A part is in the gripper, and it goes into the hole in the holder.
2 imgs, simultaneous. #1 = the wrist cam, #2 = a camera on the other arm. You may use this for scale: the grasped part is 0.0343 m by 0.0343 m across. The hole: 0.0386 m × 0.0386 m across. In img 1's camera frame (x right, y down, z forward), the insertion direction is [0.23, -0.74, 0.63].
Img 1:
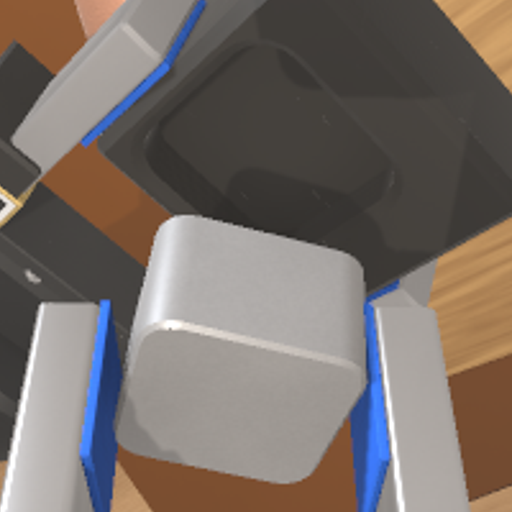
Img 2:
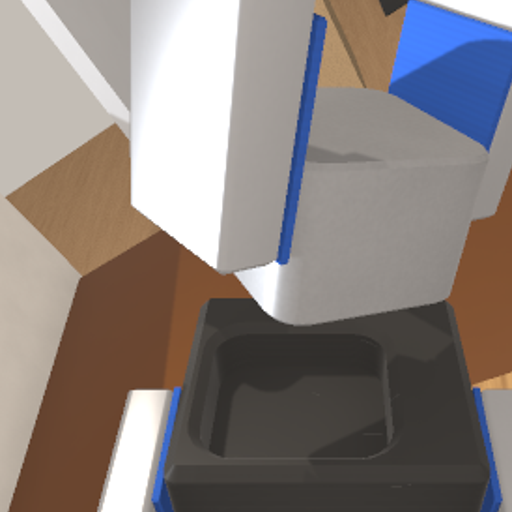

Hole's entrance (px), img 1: (263, 171)
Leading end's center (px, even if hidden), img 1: (242, 303)
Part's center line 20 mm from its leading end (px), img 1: (234, 395)
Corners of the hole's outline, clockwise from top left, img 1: (124, 156), (261, 31), (410, 186), (264, 279)
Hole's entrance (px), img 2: (297, 383)
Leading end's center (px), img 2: (326, 265)
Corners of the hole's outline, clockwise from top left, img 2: (216, 326), (384, 326), (396, 451), (192, 451)
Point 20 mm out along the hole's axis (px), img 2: (294, 302)
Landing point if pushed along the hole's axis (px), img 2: (326, 391)
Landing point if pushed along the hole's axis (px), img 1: (276, 198)

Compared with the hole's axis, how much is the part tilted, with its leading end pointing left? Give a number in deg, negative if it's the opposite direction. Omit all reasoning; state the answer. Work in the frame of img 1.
9

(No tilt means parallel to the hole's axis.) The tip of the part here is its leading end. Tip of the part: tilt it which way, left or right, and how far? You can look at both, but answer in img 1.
9° to the right

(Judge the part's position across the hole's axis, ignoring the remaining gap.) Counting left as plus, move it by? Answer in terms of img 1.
4.0 mm

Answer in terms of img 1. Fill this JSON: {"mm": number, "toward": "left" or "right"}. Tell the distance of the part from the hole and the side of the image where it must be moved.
{"mm": 4.0, "toward": "left"}

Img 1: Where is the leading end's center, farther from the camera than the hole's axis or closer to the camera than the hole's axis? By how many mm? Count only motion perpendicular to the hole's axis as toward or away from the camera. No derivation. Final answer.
Farther, 5.1 mm

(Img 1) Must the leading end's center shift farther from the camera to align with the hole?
No

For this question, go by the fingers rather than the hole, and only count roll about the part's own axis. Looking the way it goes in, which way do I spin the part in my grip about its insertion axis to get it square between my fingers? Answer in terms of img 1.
Counterclockwise

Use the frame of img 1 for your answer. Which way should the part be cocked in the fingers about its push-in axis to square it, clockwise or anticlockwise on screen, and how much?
anticlockwise, 14°

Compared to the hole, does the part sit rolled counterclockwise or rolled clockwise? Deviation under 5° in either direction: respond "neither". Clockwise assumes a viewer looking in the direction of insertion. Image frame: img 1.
Counterclockwise

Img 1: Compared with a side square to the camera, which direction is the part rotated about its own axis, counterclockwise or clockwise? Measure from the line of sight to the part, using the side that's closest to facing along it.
Clockwise

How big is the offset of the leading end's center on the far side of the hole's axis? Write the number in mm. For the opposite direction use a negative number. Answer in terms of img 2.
-2.6

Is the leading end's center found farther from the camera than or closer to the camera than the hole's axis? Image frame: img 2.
Closer
